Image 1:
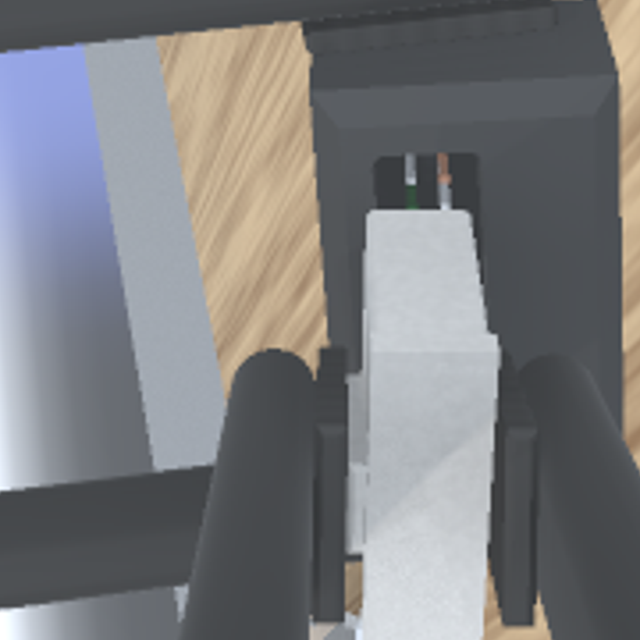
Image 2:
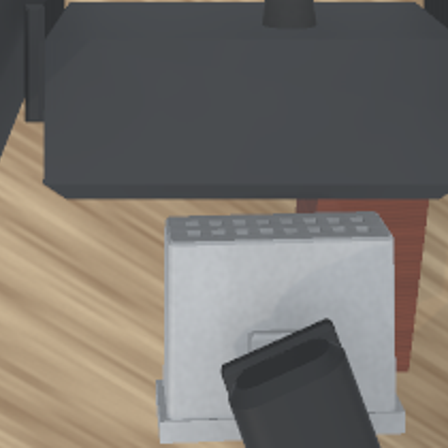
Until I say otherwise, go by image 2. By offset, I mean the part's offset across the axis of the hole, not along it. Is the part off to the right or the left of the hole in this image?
The left
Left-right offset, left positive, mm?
1 mm
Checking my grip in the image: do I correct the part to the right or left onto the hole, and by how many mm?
Right, 1 mm
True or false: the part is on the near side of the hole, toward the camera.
True
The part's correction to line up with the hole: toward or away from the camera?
Away
